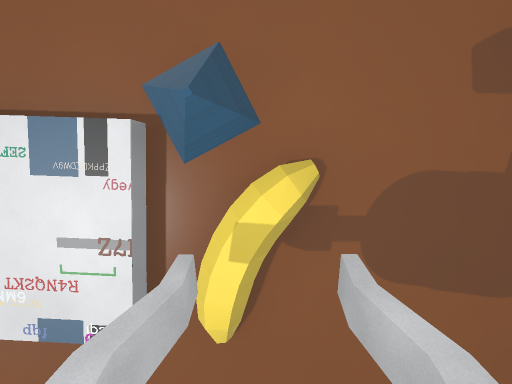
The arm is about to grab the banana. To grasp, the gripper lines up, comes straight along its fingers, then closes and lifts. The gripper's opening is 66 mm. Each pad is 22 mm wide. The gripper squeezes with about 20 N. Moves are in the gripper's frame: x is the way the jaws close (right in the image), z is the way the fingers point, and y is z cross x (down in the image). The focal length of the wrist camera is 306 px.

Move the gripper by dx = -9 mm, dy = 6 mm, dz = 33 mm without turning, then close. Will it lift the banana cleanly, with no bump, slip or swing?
No

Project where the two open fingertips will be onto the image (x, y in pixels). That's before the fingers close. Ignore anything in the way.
[193, 247] and [309, 246]

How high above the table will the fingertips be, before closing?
28 mm
